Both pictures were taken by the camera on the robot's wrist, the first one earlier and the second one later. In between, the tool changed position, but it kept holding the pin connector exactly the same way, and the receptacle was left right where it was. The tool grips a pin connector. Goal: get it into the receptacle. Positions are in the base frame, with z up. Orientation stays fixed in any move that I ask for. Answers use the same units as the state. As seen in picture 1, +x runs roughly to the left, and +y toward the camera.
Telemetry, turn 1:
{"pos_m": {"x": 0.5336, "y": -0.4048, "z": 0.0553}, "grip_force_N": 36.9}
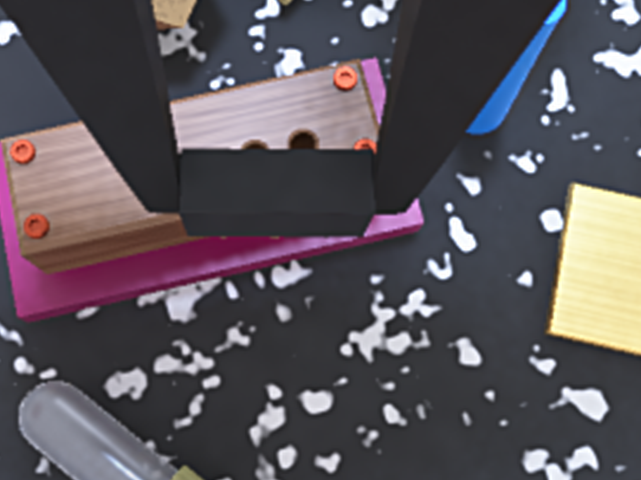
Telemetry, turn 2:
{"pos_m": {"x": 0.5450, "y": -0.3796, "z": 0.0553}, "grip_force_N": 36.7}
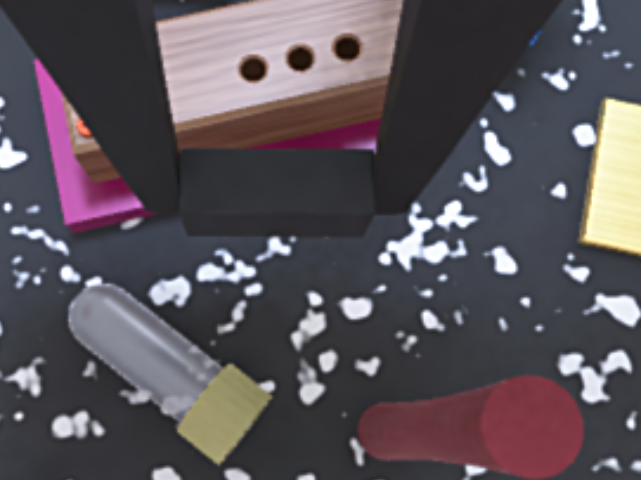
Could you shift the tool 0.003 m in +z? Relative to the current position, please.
{"x": 0.0000, "y": 0.0000, "z": 0.0030}

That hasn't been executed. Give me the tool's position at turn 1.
{"x": 0.5336, "y": -0.4048, "z": 0.0553}
